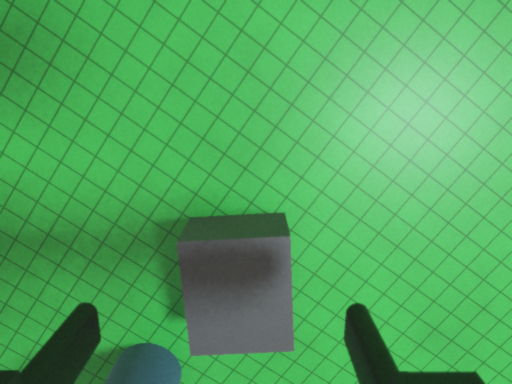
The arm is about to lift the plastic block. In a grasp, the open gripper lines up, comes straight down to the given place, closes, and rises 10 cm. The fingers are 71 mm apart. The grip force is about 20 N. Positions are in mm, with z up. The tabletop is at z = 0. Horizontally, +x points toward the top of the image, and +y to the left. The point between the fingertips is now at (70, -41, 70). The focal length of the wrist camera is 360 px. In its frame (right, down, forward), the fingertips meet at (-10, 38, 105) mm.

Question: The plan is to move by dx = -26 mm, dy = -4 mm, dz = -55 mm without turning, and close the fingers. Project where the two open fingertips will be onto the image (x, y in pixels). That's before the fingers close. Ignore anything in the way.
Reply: (166, 298) and (321, 299)

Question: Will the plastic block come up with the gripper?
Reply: Yes

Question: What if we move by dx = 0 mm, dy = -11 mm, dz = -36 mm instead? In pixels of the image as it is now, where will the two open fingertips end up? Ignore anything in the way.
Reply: (168, 266) and (351, 266)

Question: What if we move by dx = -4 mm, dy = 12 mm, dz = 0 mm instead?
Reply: (63, 334) and (303, 335)

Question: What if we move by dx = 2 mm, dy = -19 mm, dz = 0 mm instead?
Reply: (165, 316) and (409, 316)

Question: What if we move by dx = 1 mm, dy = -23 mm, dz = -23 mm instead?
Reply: (191, 281) and (392, 282)

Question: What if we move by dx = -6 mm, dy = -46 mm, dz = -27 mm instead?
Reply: (257, 291) and (450, 292)
